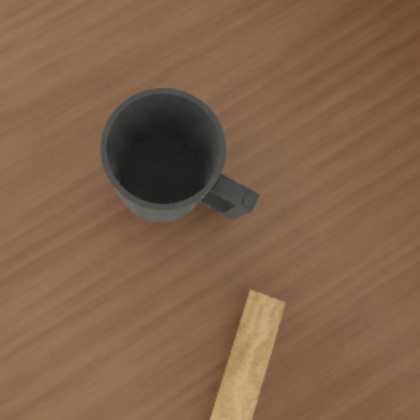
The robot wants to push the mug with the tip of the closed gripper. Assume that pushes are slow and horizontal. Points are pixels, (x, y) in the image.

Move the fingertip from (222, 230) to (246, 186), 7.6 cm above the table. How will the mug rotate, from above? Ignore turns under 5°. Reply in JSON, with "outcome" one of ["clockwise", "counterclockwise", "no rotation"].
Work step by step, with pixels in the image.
In the image, it goes mostly up.
The center of mass is at (169, 170). Projected to the push's height, it's at (171, 160).
The push's line passes right of the center of mass.
Pushing up, right of the center of mass, turns it counterclockwise.
Answer: {"outcome": "counterclockwise"}
